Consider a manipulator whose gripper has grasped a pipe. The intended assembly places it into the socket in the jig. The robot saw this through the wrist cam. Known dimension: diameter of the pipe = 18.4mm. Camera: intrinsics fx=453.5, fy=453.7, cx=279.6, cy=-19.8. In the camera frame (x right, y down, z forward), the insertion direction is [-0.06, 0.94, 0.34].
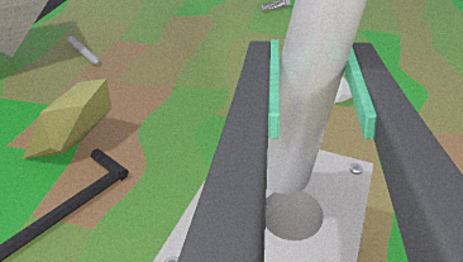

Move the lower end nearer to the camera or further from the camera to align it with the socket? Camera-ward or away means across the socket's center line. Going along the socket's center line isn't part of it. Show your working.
Lower end at (281, 170), socket at (292, 213)
Gap along the axis ≈ 9.2 mm
Pushed straight in, it lands at (280, 192)
Its miss has a component of 18.9 px further from the camera
Scale that way ≈ 2.52 px/mm
Offset = 18.9 / 2.52 = 7.5 mm
Final answer: nearer
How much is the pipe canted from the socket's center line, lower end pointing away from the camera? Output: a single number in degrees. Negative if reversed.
+1
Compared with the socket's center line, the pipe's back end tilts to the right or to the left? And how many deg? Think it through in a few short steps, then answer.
Lower end at (281, 170)
50 mm back along its center line: (320, 35)
If it were straight, that would be at (292, 28)
The difference has a component of 28.3 px to the right
At about 3.59 px/mm, that's 28.3 / 3.59 = 7.9 mm
Its back end leans asin(7.9 / 50) = 9° that way, so its lower end points to the left
Final answer: right, 9°
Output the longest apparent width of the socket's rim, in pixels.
63 px
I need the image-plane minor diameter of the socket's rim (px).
51 px
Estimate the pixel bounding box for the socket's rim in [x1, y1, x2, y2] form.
[260, 188, 323, 240]
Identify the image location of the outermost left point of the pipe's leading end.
(253, 163)
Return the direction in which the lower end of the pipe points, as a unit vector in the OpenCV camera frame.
[-0.21, 0.91, 0.37]
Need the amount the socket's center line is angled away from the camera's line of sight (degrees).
43°
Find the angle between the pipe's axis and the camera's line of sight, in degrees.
47°
